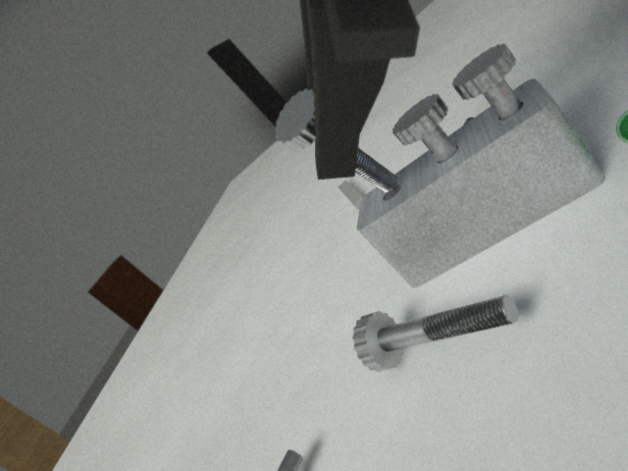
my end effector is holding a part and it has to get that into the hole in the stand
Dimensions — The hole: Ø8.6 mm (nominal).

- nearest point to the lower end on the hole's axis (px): [389, 189]
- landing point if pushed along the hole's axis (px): [392, 186]
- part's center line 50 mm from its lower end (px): [295, 116]
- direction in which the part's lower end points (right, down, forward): [0.69, 0.36, 0.62]
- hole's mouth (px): [392, 192]
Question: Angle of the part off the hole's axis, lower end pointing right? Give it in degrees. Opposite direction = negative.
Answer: 9
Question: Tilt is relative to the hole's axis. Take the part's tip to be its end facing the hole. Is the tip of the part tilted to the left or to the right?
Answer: The tip is tilted to the right.
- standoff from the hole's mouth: 1.7 mm
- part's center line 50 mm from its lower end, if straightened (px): [300, 82]
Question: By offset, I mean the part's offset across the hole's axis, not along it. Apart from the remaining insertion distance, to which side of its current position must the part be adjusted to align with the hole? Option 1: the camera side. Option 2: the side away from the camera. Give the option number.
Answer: 1
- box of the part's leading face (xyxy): [381, 174, 397, 192]
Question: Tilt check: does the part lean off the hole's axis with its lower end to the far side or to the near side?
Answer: far side
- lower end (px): [389, 183]
